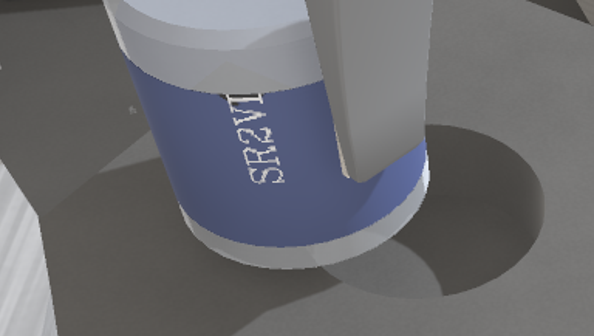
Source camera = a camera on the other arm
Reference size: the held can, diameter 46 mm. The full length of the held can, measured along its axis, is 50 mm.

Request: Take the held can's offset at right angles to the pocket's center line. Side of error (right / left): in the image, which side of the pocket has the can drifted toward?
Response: Left
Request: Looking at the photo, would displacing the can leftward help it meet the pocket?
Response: No
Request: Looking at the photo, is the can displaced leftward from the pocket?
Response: Yes
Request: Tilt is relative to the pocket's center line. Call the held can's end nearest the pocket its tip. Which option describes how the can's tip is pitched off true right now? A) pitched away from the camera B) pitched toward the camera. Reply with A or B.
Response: B
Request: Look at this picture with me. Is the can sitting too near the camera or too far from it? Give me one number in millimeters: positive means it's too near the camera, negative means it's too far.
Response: -5.9 mm
